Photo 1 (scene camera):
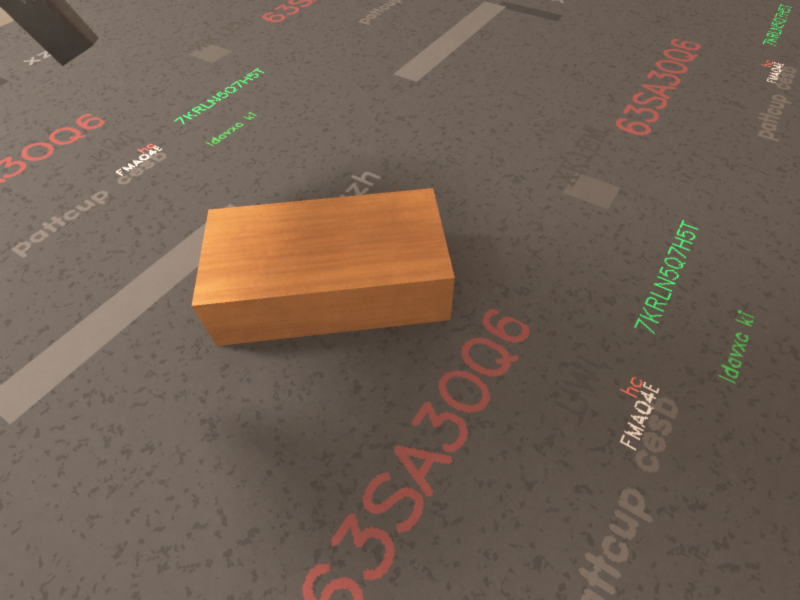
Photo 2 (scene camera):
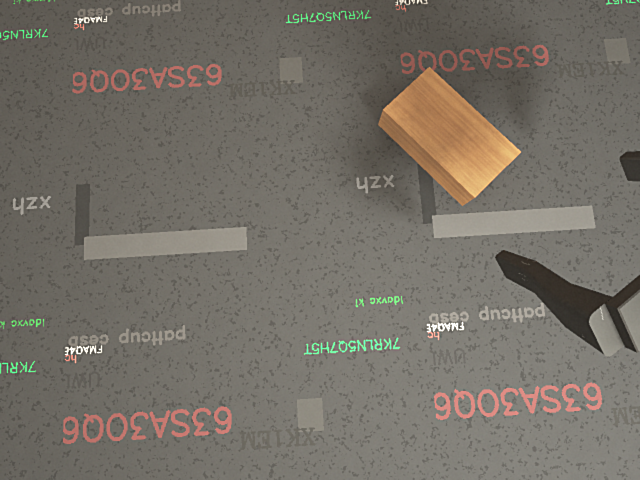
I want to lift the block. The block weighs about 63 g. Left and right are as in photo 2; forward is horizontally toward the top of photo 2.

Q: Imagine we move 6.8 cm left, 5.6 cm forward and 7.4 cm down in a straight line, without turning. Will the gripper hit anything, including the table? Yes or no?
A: Yes
